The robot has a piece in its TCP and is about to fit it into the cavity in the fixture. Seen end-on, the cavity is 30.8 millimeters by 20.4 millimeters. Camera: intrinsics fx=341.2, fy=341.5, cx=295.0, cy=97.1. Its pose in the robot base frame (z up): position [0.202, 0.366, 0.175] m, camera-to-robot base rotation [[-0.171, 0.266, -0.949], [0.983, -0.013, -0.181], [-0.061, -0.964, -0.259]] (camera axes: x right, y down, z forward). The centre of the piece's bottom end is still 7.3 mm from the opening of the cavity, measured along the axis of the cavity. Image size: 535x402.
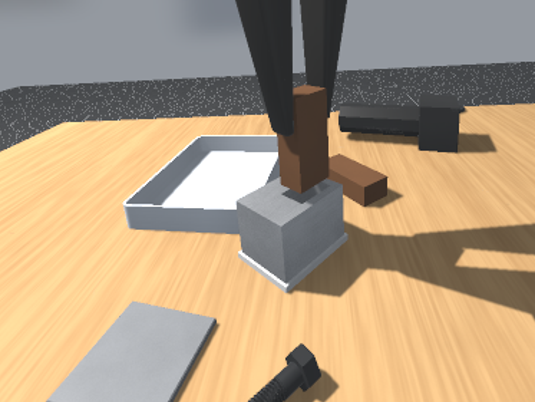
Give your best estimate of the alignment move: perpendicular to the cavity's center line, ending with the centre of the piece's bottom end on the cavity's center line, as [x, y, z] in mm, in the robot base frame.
[-0.1, 0.1, 0.0]

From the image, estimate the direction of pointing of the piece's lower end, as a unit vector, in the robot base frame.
[0.00, 0.00, -1.00]

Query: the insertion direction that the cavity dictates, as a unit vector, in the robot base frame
[0.00, 0.00, -1.00]
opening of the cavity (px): [306, 189]
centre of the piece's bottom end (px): [305, 180]
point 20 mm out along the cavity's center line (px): [304, 164]
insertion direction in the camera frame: [0.06, 0.96, 0.26]
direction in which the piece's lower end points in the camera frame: [0.06, 0.96, 0.26]
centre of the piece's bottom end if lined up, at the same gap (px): [305, 180]
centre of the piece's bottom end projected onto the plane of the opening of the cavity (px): [306, 189]
